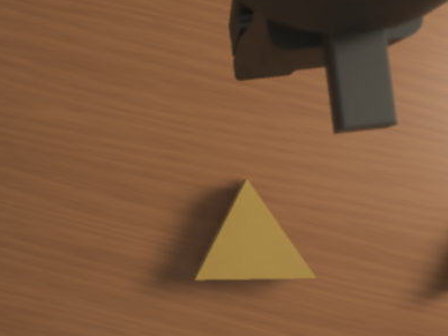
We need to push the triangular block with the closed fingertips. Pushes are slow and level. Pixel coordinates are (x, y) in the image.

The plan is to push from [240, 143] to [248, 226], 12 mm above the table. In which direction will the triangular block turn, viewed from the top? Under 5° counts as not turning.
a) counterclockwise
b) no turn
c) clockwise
b

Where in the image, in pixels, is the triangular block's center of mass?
[250, 243]

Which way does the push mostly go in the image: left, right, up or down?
down
